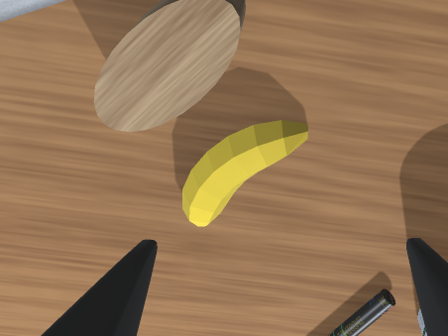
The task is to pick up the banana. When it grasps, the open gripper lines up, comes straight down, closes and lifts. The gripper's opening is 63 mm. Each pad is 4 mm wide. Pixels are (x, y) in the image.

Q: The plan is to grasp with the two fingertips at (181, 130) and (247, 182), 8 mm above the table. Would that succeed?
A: Yes.
